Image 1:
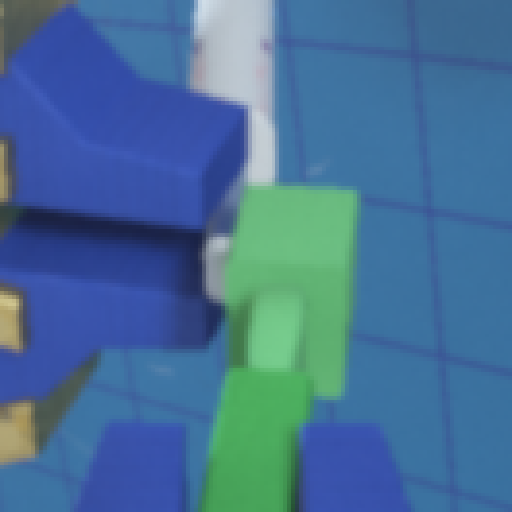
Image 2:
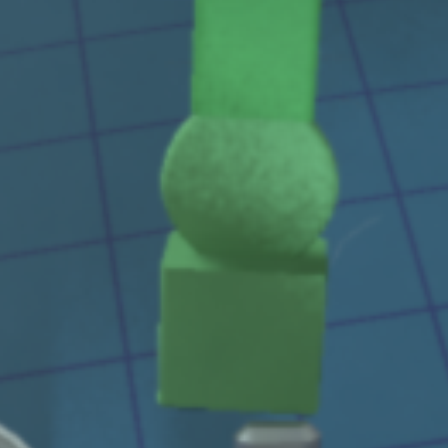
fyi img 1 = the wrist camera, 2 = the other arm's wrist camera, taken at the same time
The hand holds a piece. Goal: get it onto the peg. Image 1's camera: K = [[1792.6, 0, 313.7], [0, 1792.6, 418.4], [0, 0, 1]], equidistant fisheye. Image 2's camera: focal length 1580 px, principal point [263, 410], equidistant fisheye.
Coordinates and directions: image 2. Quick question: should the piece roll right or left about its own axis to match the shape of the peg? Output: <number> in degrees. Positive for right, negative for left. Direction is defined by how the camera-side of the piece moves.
2
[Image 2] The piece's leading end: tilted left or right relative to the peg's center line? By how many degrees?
Left, 4°
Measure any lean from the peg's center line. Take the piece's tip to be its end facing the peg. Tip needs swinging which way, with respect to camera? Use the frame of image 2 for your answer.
Toward the camera.
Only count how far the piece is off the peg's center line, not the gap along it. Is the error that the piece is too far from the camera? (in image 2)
Yes
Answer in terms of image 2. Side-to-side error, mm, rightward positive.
-3.6 mm
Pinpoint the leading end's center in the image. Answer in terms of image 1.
[300, 249]
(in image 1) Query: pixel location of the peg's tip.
[225, 275]
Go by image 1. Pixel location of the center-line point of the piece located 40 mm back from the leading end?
[254, 502]
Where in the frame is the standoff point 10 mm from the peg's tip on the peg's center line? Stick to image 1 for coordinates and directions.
[224, 325]
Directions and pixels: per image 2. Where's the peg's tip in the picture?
[277, 423]
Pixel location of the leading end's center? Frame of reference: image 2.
[240, 389]
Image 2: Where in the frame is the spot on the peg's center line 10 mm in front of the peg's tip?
[276, 322]
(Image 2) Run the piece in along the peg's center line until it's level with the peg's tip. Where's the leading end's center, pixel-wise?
[240, 400]
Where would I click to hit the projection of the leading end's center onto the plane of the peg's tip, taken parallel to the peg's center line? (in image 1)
[300, 244]
